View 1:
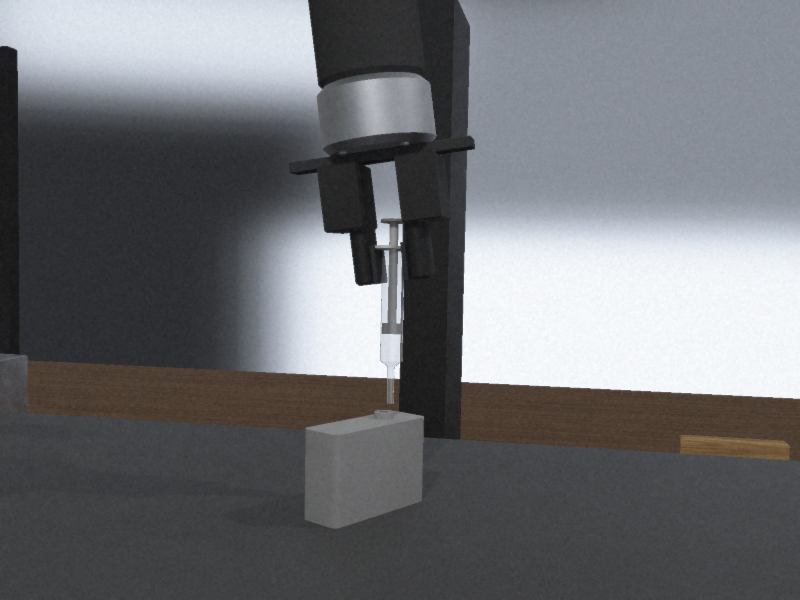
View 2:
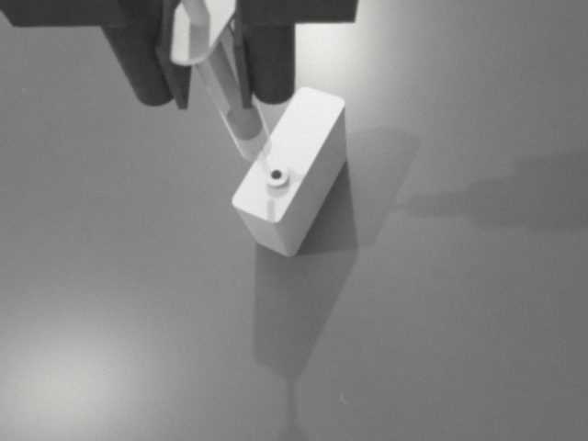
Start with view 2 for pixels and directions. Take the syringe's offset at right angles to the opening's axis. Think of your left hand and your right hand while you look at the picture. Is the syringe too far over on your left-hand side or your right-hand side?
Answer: It's too far over on the left-hand side.

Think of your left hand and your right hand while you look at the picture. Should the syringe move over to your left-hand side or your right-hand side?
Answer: It should move over to the right-hand side.

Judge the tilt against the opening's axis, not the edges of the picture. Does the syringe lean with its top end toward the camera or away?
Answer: toward
